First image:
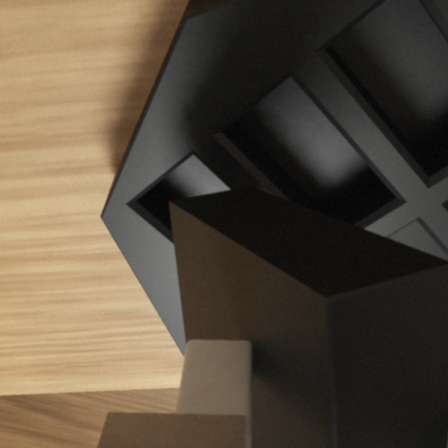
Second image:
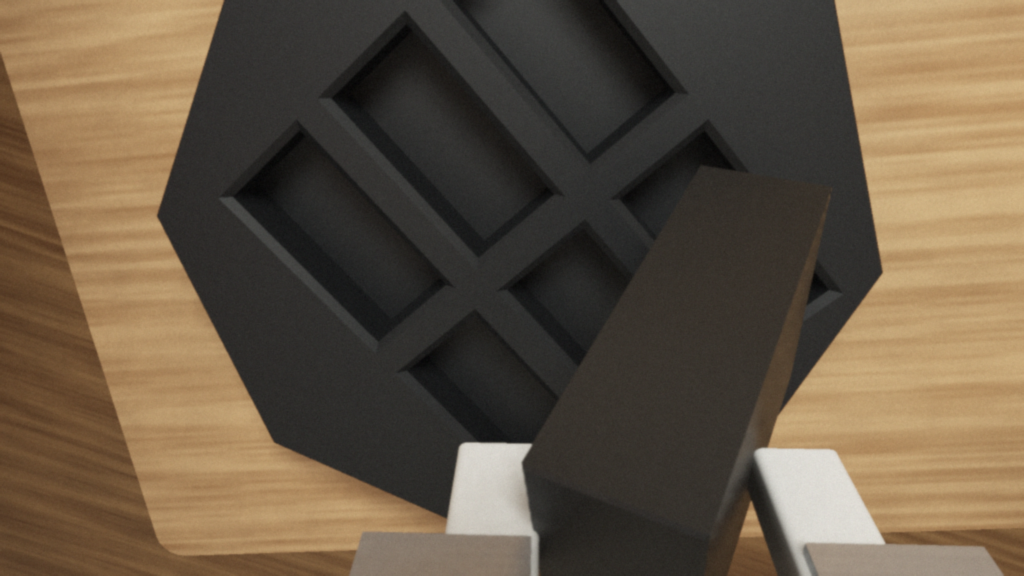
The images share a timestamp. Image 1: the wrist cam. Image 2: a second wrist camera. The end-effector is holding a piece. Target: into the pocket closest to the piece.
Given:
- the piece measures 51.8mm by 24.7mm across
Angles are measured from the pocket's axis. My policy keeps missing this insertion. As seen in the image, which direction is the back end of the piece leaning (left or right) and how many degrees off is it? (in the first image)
Right, 23 degrees

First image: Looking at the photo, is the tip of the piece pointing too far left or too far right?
It's pointing too far left.

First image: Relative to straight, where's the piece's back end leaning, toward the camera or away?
It's leaning toward the camera.

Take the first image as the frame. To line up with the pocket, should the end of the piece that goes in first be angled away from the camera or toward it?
toward

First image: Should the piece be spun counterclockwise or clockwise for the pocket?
Counterclockwise

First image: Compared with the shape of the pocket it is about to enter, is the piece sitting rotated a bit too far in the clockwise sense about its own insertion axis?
Yes

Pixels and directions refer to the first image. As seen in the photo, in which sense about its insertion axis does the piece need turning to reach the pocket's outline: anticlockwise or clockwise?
anticlockwise
